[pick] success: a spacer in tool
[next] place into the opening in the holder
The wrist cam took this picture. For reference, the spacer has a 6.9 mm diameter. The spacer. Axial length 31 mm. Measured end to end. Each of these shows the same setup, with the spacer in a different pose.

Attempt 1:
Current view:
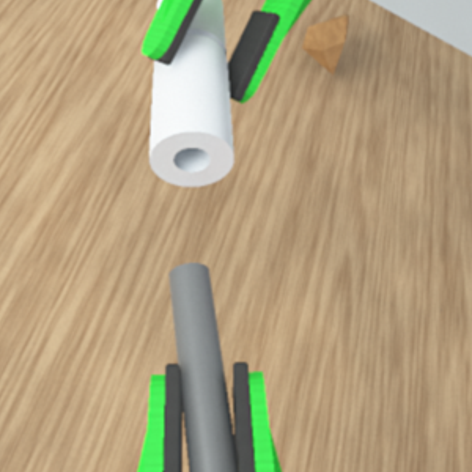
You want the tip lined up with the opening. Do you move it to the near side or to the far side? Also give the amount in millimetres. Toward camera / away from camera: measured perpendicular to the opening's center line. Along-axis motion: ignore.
Near side, 1.2 mm
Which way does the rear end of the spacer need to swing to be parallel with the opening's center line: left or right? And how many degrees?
Left, 6.6 degrees

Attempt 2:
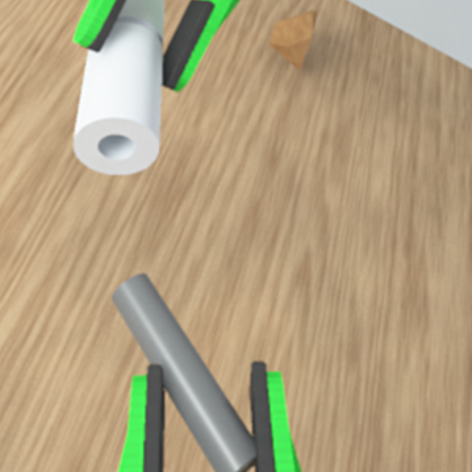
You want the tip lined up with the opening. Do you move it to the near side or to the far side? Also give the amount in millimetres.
Near side, 3.6 mm
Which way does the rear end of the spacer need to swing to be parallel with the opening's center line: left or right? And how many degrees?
Left, 34.2 degrees

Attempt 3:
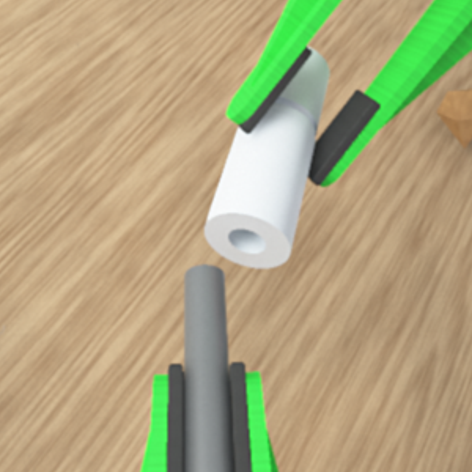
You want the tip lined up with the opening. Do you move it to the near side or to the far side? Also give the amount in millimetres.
Far side, 3.3 mm
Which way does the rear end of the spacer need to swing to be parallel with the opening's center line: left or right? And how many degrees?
Left, 17.3 degrees

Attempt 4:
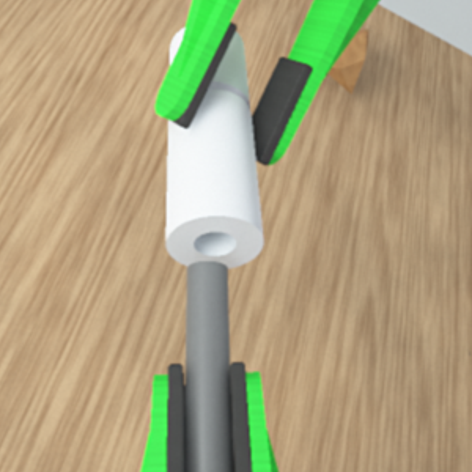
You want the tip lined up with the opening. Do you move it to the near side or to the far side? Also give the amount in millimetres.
Near side, 2.7 mm
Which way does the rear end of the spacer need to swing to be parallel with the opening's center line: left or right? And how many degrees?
Right, 1.4 degrees
